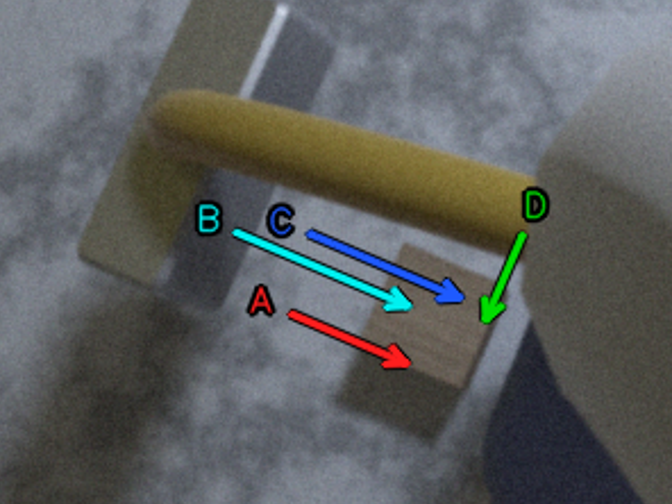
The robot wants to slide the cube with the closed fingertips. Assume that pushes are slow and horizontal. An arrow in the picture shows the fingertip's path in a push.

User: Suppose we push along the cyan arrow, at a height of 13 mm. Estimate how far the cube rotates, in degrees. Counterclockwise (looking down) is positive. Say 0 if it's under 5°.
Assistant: 0

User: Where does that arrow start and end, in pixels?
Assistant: From (236, 232) to (407, 305)
